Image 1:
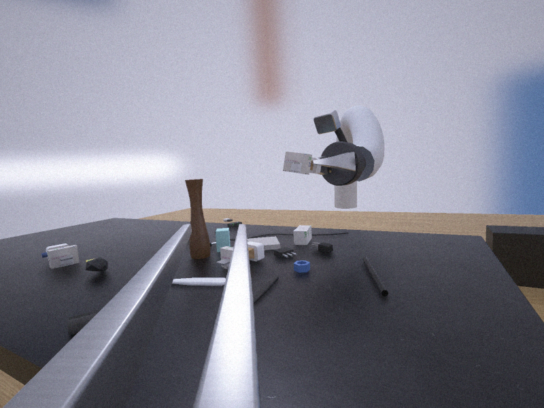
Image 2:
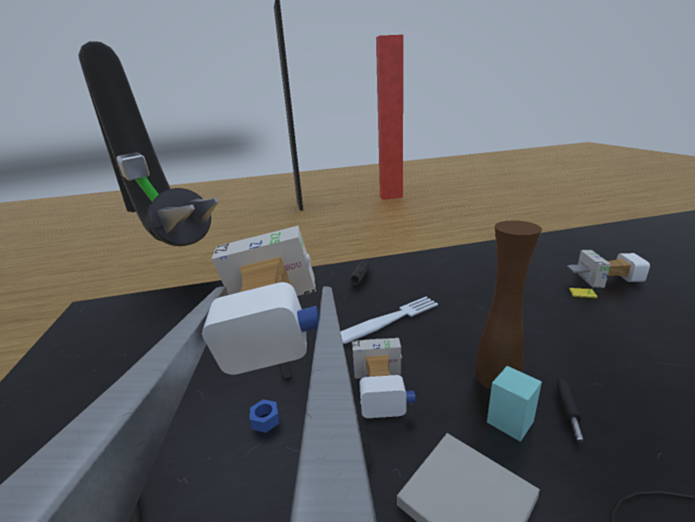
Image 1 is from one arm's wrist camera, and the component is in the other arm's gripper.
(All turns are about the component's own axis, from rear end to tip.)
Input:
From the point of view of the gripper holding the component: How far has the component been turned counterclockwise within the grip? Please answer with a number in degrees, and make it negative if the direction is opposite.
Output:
13
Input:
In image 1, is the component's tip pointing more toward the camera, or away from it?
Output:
toward
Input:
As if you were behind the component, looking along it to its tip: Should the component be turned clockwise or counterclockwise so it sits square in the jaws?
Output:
clockwise
